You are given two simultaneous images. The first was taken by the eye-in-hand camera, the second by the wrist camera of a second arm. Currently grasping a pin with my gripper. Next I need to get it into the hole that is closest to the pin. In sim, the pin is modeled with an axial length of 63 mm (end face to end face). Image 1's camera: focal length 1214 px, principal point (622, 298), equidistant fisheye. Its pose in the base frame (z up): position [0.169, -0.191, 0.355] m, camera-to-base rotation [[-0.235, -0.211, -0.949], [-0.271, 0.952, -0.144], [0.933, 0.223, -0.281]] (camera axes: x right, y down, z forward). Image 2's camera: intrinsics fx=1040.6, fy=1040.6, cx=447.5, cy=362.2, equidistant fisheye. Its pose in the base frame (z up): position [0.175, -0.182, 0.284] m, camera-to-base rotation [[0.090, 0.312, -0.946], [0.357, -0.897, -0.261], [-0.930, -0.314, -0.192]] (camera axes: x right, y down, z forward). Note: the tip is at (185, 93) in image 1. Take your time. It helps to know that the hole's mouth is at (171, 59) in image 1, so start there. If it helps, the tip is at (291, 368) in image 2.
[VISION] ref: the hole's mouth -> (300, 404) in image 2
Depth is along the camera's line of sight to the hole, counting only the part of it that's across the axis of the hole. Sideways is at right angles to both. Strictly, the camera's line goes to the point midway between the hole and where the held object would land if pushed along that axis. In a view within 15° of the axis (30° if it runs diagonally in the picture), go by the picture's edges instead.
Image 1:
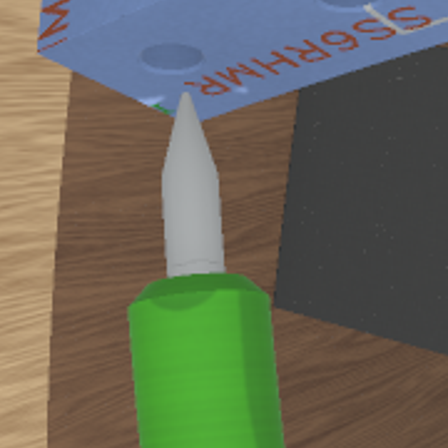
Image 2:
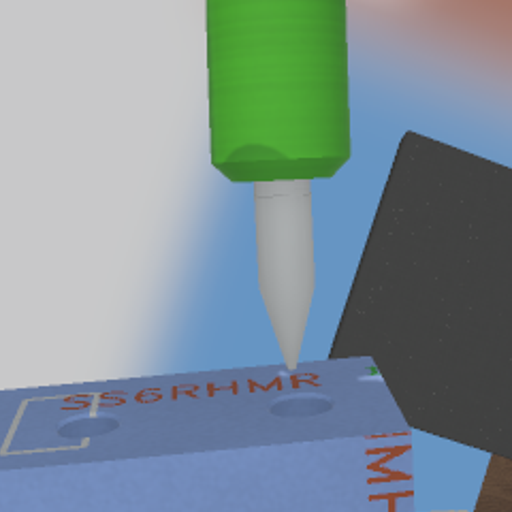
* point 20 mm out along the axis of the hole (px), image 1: (167, 250)
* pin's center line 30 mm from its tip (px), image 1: (206, 394)
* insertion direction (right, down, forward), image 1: [-0.10, -0.97, 0.24]
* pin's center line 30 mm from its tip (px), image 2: (277, 71)
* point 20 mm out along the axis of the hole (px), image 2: (288, 209)
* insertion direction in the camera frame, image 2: [0.02, 0.95, 0.31]
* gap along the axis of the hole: 0.003 m
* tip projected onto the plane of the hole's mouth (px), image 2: (294, 399)
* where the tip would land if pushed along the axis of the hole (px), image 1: (186, 64)
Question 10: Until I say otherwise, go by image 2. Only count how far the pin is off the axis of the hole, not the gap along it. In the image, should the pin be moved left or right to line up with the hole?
Right
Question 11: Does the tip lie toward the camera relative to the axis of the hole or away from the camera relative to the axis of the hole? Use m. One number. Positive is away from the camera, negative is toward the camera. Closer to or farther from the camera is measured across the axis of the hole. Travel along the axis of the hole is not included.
0.002
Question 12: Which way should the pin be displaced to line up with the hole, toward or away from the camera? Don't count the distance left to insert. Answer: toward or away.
toward
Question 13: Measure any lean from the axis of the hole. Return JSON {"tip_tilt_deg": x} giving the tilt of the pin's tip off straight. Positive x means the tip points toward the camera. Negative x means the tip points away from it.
{"tip_tilt_deg": 7}
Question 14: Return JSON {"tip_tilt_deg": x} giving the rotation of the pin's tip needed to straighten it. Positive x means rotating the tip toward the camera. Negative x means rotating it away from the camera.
{"tip_tilt_deg": -7}
